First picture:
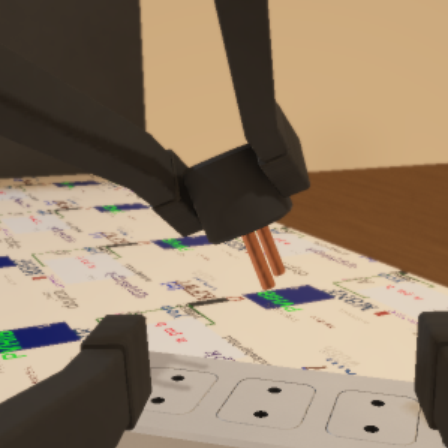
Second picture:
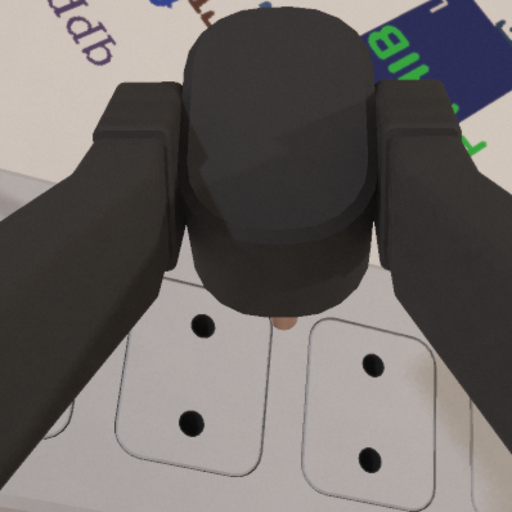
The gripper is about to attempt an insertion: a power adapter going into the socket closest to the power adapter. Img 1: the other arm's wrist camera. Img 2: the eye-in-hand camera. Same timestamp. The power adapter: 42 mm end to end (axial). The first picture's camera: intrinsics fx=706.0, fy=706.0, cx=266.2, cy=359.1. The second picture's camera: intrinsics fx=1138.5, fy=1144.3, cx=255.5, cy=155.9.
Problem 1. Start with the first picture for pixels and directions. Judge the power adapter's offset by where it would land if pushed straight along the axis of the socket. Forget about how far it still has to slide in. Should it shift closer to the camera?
Yes
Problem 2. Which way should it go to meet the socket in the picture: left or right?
Left
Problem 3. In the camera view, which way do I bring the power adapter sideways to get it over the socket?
To the left
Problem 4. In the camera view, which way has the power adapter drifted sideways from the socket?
To the right
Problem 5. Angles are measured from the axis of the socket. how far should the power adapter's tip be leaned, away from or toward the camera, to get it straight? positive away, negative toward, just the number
+7°
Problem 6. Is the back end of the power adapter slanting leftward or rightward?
It slants leftward.
